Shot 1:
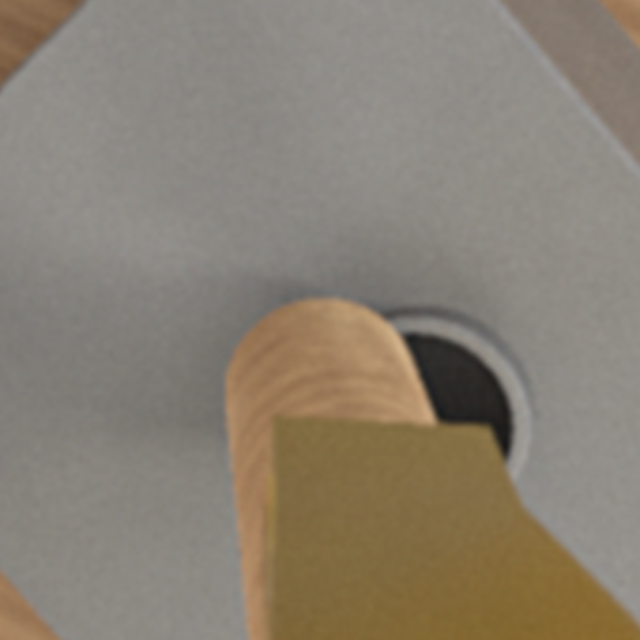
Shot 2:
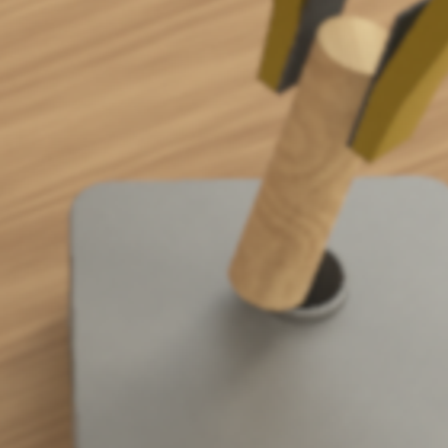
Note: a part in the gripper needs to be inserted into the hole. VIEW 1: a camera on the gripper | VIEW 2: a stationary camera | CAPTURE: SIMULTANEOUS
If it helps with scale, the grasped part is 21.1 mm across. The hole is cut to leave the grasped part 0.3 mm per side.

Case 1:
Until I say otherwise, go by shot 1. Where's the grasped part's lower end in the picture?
[319, 389]
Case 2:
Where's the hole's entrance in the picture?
[417, 424]
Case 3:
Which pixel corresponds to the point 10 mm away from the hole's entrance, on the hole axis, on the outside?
[399, 454]
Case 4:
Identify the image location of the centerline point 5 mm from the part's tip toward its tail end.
[323, 404]
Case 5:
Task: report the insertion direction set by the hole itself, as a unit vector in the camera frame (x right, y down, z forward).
[0.33, -0.35, 0.88]
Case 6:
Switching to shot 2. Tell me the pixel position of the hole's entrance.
[303, 275]
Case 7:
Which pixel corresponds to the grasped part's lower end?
[266, 280]
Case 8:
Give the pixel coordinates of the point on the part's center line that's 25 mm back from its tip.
[294, 210]
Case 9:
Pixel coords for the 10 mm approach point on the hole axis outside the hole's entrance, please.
[307, 253]
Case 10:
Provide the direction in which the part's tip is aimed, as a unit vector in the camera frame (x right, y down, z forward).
[-0.22, 0.68, 0.70]
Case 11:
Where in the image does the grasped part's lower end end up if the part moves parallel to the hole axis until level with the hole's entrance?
[265, 290]
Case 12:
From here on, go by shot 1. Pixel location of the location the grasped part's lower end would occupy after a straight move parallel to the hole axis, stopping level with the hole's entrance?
[329, 377]
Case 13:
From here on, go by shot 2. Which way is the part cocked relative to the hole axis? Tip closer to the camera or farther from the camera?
Closer
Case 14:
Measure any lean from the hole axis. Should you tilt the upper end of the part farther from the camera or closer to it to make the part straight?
closer
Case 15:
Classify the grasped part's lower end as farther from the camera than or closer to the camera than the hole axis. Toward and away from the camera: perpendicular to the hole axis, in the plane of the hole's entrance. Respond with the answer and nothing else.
Closer
